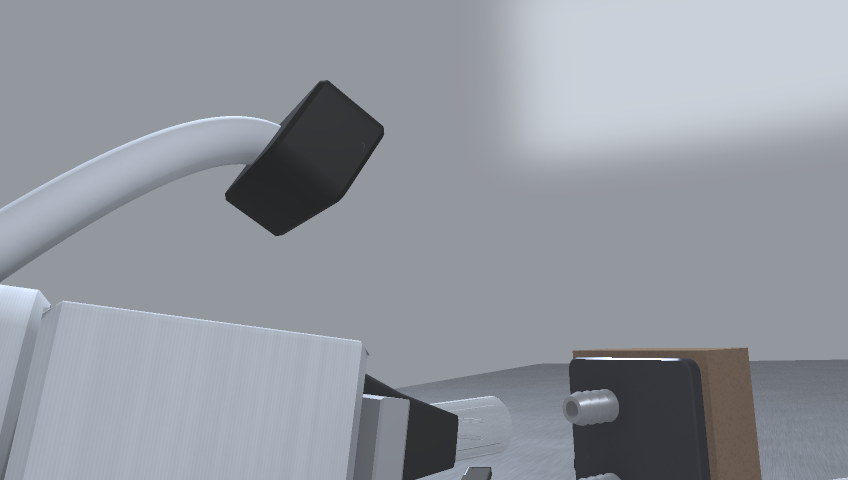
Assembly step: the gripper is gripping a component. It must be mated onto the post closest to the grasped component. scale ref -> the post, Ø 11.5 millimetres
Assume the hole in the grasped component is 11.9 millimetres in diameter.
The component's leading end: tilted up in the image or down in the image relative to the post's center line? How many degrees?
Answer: Up, 1°

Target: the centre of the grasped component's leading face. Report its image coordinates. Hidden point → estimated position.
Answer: [494, 424]

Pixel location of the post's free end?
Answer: [571, 409]

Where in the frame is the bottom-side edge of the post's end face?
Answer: [574, 423]

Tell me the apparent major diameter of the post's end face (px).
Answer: 27 px

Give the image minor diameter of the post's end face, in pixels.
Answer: 18 px

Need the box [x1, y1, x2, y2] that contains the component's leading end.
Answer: [476, 396, 513, 453]

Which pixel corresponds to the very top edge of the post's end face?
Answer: [569, 396]

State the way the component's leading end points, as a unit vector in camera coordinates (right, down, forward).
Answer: [0.82, 0.04, 0.57]

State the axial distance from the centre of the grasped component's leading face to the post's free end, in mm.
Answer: 34 mm

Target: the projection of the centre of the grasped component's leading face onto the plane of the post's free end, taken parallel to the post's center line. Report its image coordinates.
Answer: [573, 414]

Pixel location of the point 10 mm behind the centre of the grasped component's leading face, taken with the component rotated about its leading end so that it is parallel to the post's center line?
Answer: [468, 427]
